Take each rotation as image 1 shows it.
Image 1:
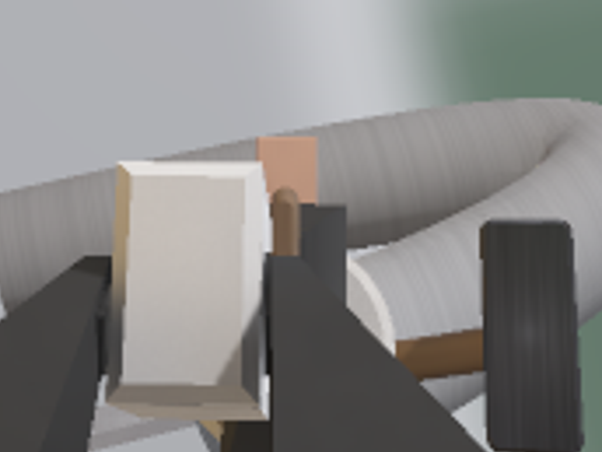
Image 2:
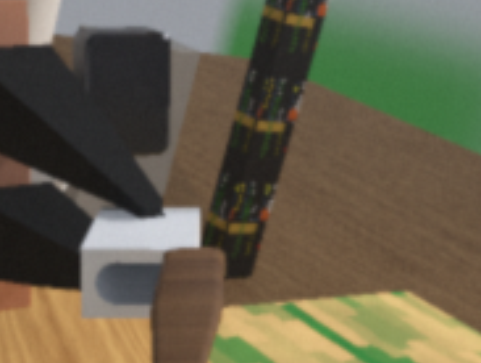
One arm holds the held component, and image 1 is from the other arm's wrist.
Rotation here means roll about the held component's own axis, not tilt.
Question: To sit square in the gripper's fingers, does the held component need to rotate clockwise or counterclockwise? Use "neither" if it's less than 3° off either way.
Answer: neither
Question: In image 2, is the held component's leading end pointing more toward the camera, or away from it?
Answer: Away
